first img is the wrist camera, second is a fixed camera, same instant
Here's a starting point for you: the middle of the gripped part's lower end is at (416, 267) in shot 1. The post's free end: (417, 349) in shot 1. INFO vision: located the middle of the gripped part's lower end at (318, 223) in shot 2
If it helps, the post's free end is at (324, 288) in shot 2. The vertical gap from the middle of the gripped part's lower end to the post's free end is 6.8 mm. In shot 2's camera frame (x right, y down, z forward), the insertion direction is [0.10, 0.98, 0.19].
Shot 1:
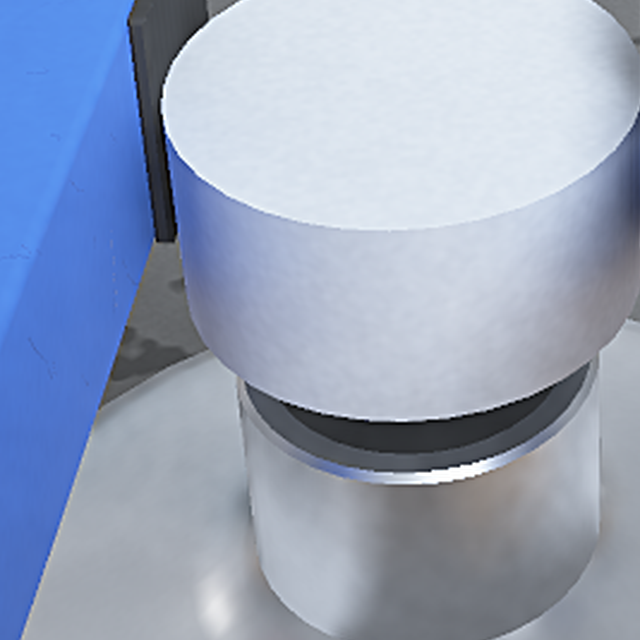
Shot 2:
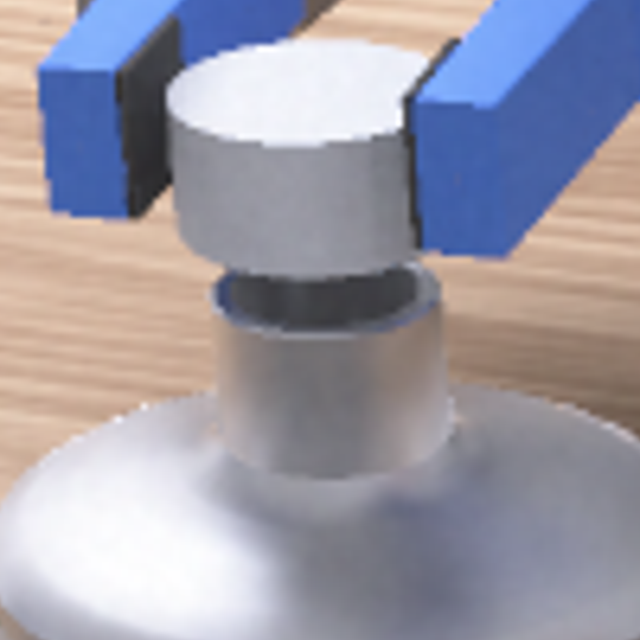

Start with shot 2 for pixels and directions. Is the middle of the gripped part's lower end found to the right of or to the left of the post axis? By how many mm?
0.2 mm left
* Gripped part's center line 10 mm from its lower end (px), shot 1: (408, 137)
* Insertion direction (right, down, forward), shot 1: [0.00, 0.84, 0.54]
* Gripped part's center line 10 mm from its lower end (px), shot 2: (311, 128)
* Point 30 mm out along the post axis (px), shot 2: (304, 2)
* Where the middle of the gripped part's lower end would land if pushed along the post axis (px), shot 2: (322, 287)
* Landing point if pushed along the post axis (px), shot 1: (421, 350)

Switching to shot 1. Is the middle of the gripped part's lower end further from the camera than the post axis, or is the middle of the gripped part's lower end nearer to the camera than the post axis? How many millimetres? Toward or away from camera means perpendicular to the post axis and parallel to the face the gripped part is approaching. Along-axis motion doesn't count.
0.2 mm nearer
